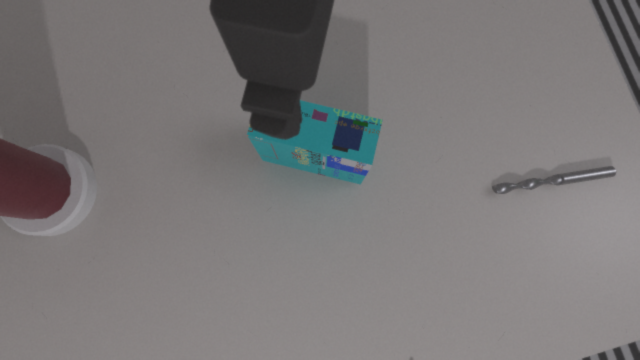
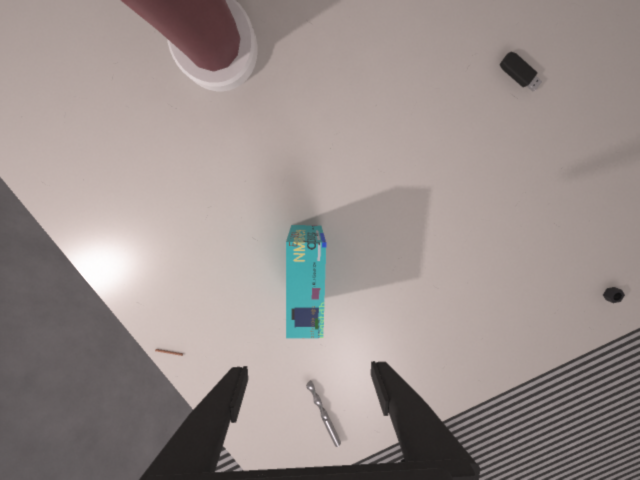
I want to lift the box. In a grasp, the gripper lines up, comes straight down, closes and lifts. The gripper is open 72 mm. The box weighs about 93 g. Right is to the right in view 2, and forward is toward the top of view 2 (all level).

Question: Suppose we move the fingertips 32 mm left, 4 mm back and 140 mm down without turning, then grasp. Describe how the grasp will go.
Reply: A finger hits the box on the way in.

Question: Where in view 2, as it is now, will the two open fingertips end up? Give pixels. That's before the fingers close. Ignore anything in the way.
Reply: [245, 285] and [312, 284]

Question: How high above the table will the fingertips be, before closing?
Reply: 68 mm

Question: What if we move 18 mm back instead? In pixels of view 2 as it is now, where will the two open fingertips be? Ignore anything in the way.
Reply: [250, 398] and [369, 393]

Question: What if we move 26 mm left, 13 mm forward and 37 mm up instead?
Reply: [169, 407] and [334, 400]

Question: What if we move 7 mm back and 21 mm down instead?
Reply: [255, 359] and [363, 355]

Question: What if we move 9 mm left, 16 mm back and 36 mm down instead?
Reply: [247, 356] and [346, 353]
